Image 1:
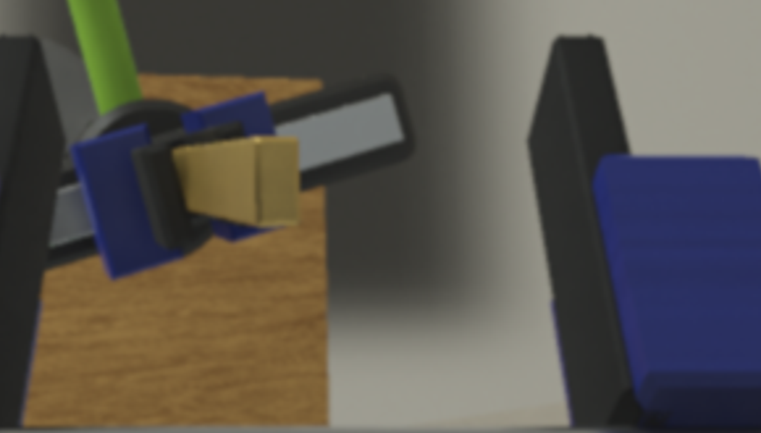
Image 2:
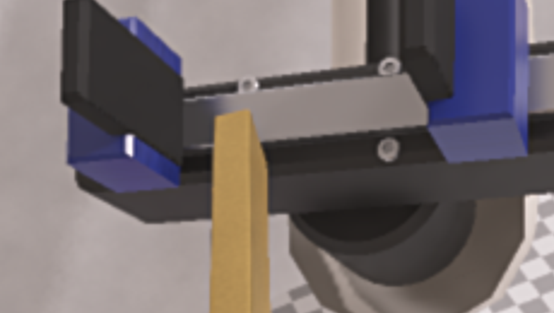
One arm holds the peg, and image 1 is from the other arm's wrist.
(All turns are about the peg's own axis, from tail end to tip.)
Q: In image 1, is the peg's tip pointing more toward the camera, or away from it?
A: toward

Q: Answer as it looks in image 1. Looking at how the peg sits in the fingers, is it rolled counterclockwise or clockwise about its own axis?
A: clockwise

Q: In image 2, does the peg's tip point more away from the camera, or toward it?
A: away
